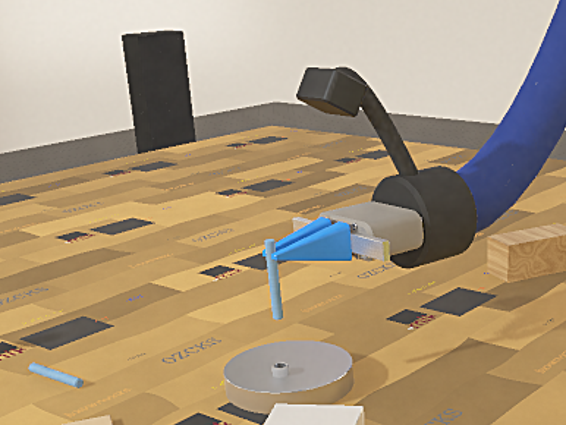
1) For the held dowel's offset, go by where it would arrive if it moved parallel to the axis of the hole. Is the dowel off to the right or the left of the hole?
It's off to the right.
